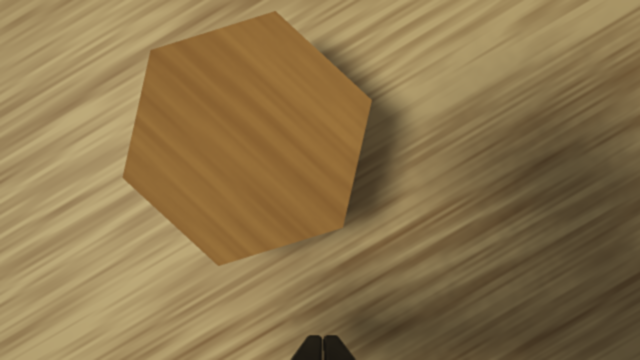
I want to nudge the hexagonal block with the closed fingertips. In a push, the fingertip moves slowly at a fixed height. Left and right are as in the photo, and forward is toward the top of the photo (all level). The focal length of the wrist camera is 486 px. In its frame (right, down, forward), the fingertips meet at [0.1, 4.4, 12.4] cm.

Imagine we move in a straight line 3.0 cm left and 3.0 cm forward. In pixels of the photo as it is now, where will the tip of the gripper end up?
[205, 236]

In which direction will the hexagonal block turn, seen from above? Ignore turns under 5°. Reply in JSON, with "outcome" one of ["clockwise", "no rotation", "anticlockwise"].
{"outcome": "clockwise"}
